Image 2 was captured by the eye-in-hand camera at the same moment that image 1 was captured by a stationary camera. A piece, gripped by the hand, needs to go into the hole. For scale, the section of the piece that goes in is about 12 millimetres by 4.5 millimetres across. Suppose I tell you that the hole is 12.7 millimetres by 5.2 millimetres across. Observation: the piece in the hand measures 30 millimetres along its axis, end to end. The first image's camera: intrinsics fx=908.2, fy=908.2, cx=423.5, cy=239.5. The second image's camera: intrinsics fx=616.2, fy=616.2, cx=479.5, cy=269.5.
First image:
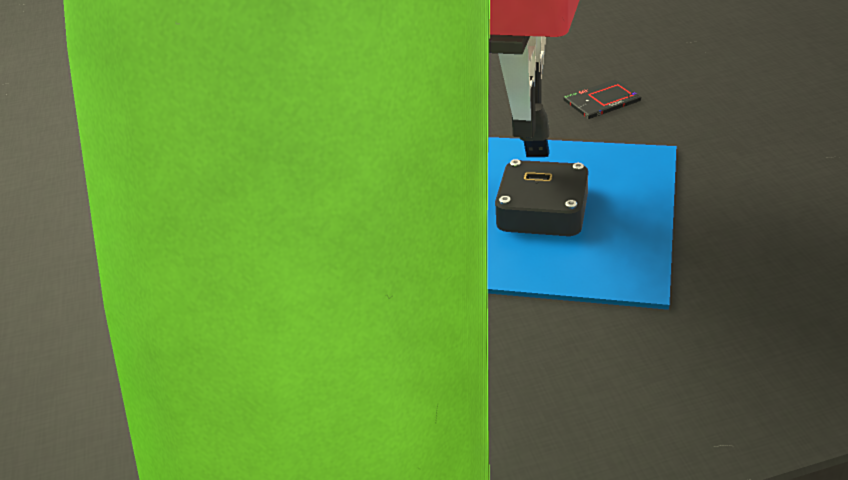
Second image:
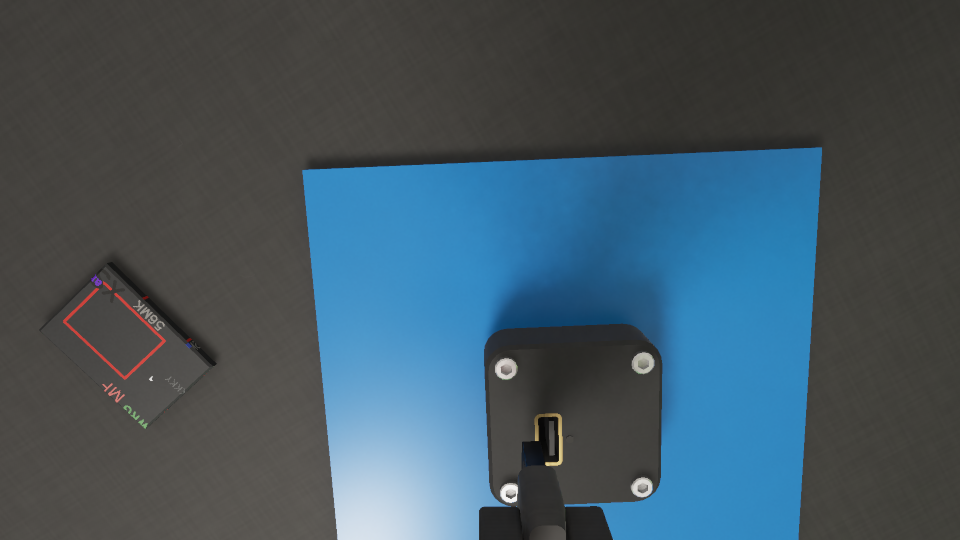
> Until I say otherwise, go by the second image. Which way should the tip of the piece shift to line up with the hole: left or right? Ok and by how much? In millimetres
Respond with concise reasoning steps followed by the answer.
Leading end at (530, 462), hole at (548, 439)
Gap along the axis ≈ 9.9 mm
Pushed straight in, it lands at (527, 443)
Its miss has a component of 21.6 px left
Scale that way ≈ 3.86 px/mm
Offset = 21.6 / 3.86 = 5.6 mm
So: 5.6 mm right
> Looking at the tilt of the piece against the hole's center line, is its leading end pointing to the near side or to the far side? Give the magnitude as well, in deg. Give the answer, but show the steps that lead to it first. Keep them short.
Leading end at (530, 462)
20 mm back along its center line: (540, 518)
If it were straight, that would be at (538, 508)
The difference has a component of 10.6 px to the far side
At about 4.28 px/mm, that's 10.6 / 4.28 = 2.5 mm
Its back end leans asin(2.5 / 20) = 7° that way, so its leading end points to the near side
So: 7° to the near side
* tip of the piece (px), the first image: (538, 155)
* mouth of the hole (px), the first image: (538, 176)
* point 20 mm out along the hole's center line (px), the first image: (537, 145)
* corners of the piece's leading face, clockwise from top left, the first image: (527, 153), (549, 152), (548, 157), (526, 158)
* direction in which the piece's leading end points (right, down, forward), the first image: [0.21, 0.77, 0.60]
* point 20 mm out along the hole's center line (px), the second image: (558, 480)
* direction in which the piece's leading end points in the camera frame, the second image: [-0.03, -0.31, 0.95]
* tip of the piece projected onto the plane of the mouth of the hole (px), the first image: (538, 170)
